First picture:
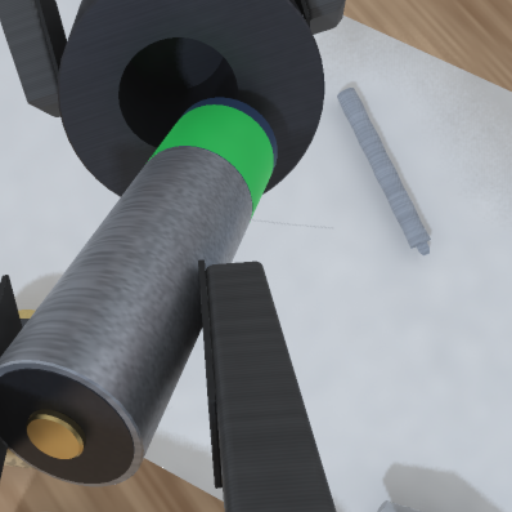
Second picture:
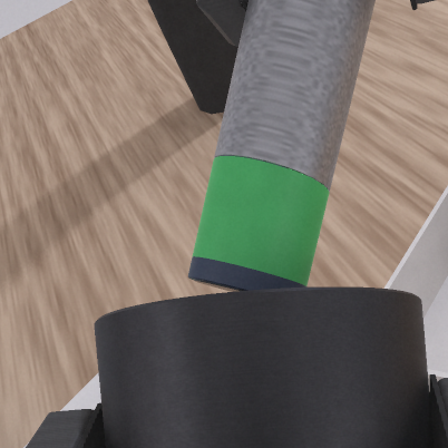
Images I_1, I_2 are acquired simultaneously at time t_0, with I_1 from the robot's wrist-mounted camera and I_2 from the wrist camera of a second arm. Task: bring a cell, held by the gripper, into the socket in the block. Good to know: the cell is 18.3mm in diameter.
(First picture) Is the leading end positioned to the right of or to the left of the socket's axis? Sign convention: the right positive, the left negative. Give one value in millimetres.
7
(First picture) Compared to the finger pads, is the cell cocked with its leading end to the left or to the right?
right
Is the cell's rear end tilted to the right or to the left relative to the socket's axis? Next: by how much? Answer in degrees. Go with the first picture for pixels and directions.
19 degrees left
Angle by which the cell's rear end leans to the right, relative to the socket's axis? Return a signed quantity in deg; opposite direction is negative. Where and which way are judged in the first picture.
-19
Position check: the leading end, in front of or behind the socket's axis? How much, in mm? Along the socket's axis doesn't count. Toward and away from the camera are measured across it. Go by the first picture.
8 mm behind
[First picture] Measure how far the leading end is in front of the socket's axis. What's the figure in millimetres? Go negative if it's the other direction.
-8
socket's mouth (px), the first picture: (178, 97)
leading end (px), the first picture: (225, 146)
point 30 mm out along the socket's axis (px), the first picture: (182, 180)
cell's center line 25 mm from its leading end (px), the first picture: (180, 223)
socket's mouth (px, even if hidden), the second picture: (274, 312)
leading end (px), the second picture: (245, 294)
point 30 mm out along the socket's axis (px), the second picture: (255, 100)
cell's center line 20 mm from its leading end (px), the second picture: (274, 167)
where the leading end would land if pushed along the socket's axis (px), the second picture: (247, 321)
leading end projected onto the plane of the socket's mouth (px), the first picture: (224, 135)
